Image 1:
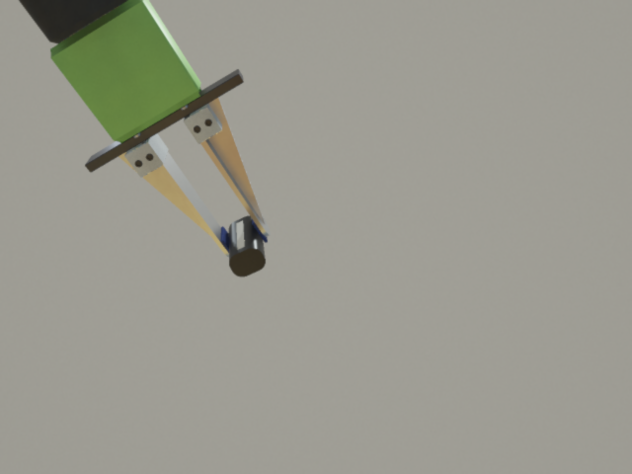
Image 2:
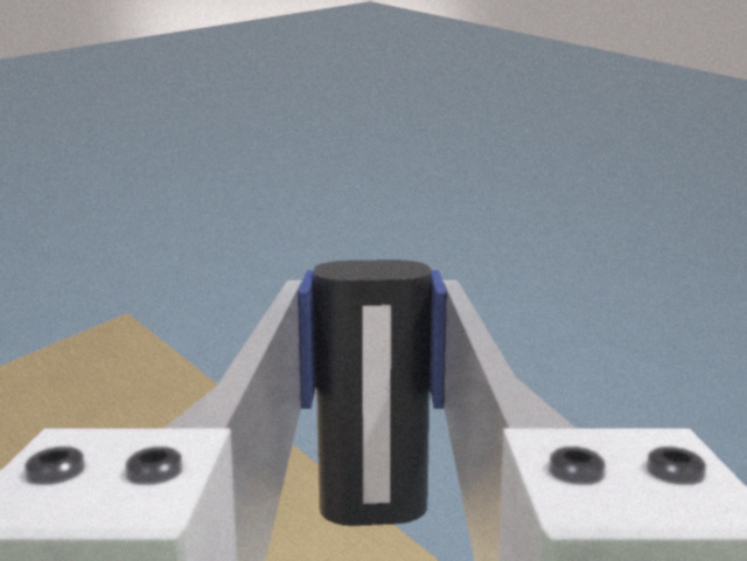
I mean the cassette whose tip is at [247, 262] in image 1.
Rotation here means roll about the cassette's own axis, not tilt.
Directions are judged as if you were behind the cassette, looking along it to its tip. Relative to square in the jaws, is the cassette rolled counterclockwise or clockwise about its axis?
Counterclockwise
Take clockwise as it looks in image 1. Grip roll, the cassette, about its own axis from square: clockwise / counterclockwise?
Clockwise
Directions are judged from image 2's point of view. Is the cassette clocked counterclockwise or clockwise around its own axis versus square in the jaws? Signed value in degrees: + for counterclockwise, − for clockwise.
+5.0
